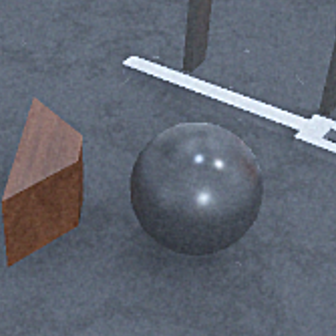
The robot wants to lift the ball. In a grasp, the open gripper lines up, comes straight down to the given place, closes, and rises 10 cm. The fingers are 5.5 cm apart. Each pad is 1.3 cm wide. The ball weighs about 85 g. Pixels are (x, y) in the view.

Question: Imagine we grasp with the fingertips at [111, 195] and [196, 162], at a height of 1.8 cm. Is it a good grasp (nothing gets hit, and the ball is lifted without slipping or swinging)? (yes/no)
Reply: no
